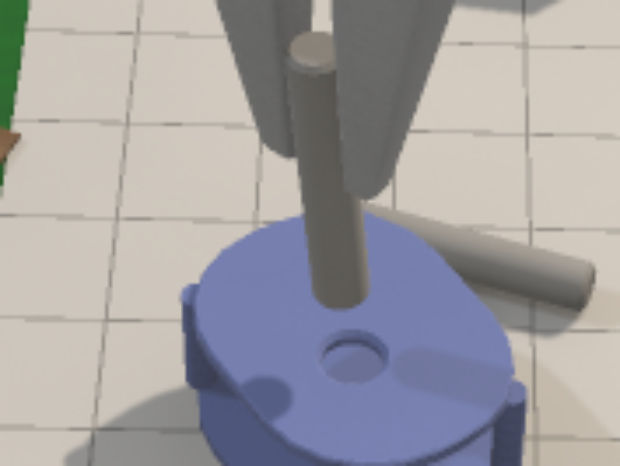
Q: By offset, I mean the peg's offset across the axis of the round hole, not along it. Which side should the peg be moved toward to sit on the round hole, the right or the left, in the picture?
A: right
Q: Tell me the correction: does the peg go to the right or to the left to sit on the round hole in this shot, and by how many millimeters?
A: To the right, 2 millimeters
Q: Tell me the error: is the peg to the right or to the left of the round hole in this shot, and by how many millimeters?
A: To the left, 2 millimeters
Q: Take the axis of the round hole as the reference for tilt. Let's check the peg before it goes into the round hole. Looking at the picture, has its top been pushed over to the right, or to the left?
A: Left
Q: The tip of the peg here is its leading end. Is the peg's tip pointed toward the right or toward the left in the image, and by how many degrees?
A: Toward the right, 4°
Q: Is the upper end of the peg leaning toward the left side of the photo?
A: Yes
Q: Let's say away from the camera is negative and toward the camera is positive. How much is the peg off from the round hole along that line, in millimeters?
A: -1 mm
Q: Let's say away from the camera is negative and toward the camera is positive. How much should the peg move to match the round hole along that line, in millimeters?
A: +1 mm
